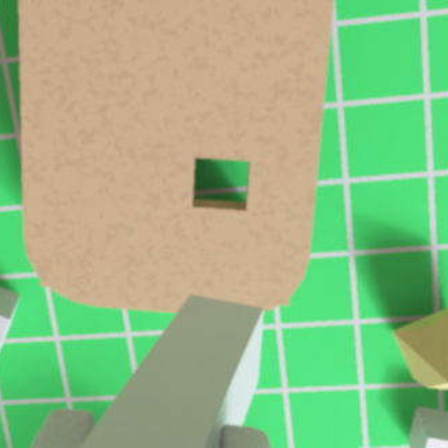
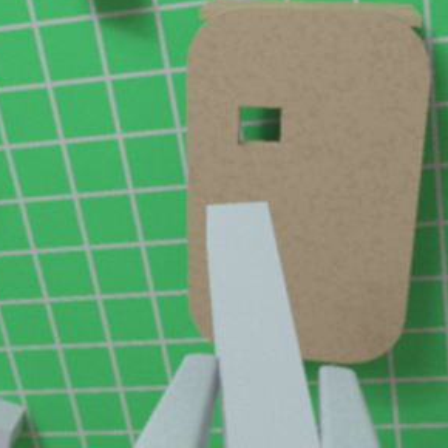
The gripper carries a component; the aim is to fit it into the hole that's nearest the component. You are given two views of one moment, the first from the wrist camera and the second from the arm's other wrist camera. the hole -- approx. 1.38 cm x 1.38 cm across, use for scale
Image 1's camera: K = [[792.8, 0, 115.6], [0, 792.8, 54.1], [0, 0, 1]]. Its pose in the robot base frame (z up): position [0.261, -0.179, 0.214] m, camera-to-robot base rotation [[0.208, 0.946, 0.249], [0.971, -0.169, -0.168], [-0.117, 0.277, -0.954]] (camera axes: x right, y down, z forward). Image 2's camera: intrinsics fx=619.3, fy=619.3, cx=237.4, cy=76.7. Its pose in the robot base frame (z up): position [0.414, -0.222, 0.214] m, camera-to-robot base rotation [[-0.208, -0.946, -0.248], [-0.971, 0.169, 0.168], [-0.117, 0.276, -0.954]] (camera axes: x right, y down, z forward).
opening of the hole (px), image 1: (220, 184)
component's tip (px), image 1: (224, 336)
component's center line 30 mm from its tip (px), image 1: (182, 415)
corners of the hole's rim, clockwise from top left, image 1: (194, 157), (249, 161), (246, 210), (192, 207)
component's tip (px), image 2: (236, 225)
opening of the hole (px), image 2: (259, 126)
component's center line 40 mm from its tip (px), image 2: (260, 390)
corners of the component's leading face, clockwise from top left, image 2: (206, 204), (266, 201), (264, 245), (207, 249)
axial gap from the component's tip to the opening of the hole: 63.0 mm
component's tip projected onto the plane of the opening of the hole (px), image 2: (259, 127)
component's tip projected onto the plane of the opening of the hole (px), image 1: (220, 184)

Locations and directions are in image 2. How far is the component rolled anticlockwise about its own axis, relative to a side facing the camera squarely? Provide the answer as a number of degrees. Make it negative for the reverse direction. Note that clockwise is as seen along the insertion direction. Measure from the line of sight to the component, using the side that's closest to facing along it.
-7

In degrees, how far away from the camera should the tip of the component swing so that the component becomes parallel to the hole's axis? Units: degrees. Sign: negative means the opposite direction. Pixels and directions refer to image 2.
10

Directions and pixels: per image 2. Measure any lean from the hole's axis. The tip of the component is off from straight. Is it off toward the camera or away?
toward

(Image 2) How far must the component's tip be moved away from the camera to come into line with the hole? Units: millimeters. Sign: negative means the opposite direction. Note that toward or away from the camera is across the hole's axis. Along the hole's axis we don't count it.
-0.1

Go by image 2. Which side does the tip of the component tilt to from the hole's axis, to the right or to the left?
left
